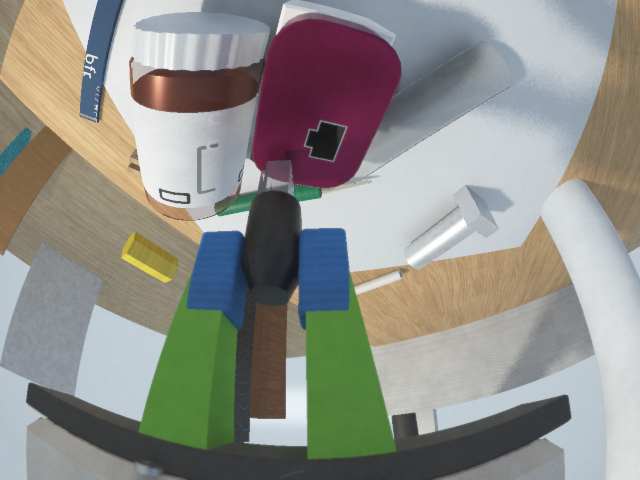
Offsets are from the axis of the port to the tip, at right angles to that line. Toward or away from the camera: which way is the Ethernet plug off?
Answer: Away from the camera
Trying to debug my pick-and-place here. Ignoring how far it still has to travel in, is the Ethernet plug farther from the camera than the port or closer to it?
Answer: Farther
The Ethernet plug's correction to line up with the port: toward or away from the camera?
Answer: Toward
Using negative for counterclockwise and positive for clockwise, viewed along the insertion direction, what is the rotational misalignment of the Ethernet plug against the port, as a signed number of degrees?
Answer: -16°
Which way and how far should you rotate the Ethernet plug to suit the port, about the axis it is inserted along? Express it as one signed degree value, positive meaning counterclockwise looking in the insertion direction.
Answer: -16°
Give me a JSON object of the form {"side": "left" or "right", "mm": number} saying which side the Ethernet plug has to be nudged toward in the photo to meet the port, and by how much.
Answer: {"side": "right", "mm": 13.0}
